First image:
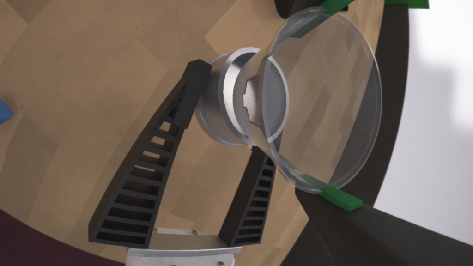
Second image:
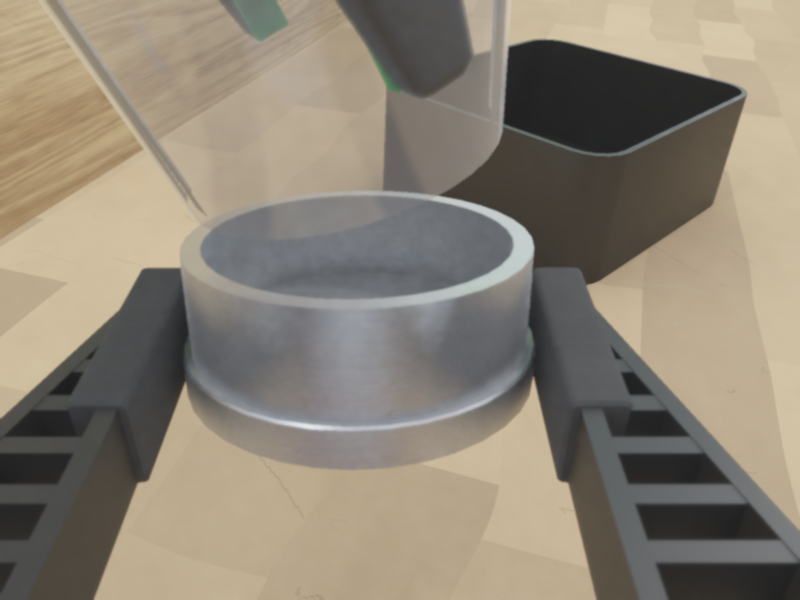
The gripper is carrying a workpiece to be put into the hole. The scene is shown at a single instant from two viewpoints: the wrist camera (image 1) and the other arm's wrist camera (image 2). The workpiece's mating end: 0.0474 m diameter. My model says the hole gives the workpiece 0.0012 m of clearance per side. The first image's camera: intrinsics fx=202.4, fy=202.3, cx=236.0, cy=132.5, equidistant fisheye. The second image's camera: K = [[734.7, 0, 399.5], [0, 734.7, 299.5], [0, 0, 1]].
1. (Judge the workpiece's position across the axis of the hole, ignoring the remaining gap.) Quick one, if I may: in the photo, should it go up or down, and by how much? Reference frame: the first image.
Up, 3 mm
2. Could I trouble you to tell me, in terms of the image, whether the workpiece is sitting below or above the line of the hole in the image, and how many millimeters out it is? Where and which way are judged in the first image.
Below, 3 mm
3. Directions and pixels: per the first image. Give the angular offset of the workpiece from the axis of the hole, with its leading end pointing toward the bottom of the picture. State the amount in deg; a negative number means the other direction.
-4
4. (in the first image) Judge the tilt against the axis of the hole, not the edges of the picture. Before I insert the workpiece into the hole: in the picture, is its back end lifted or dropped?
Dropped
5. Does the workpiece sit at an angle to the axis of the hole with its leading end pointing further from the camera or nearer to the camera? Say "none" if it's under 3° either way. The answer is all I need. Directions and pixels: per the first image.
further
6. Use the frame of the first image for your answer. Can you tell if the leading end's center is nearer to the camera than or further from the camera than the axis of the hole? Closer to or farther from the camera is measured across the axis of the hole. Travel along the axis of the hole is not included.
nearer
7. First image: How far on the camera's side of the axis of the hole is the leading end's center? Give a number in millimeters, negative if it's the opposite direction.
4
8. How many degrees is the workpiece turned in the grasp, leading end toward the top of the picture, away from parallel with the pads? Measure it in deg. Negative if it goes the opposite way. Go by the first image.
6
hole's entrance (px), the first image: [259, 95]
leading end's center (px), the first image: [276, 99]
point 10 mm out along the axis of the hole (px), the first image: [273, 93]
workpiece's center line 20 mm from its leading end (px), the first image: [304, 99]
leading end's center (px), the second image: [342, 153]
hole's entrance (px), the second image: [358, 237]
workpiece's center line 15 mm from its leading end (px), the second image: [313, 52]
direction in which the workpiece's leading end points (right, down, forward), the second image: [0.21, 0.80, 0.56]
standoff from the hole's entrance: 15 mm
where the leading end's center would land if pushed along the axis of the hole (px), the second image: [345, 246]
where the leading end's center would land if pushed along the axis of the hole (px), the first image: [255, 101]
